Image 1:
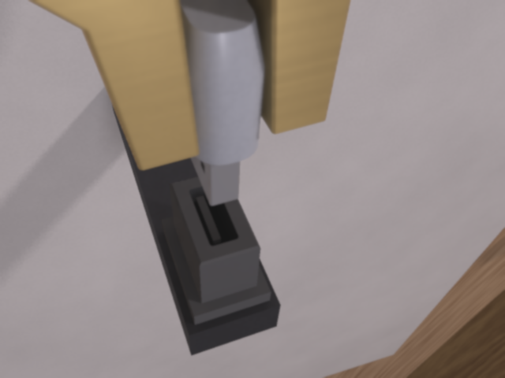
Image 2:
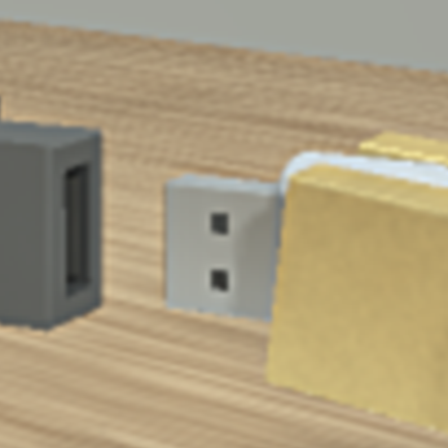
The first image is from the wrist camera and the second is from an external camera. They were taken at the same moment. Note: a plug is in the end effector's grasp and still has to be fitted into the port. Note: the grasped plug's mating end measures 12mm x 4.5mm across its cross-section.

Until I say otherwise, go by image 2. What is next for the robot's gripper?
It's lined up and straight, so guide it straight in.
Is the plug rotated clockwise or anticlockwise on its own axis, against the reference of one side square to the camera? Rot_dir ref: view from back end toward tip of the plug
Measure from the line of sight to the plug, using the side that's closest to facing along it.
Anticlockwise
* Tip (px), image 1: [212, 174]
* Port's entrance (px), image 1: [213, 213]
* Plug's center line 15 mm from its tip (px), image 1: [211, 101]
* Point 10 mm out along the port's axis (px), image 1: [212, 175]
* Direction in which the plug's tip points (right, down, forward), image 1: [-0.05, 0.63, 0.78]
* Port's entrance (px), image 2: [78, 229]
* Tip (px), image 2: [174, 240]
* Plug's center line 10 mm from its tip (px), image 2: [273, 252]
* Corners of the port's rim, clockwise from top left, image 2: [64, 169], [90, 160], [91, 287], [65, 298]
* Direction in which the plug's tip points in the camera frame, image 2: [-0.86, -0.09, 0.50]
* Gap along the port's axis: 10.3 mm
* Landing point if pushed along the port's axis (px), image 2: [78, 229]
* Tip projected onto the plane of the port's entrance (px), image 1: [213, 213]
